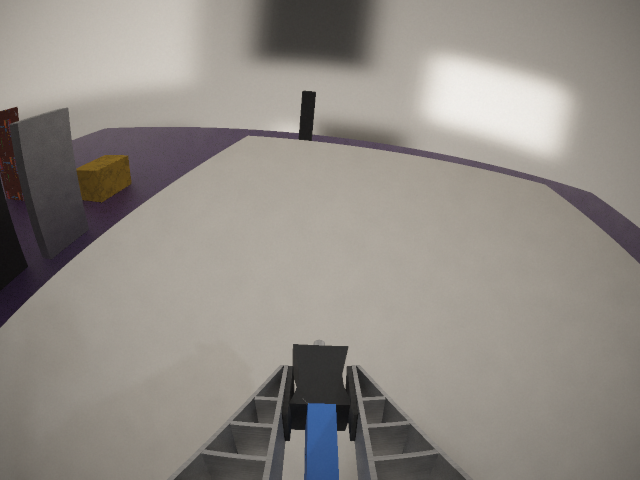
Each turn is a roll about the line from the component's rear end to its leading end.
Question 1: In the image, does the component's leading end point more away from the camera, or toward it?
away
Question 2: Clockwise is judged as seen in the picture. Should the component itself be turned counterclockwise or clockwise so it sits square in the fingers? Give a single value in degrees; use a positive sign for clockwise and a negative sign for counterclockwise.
-4.3
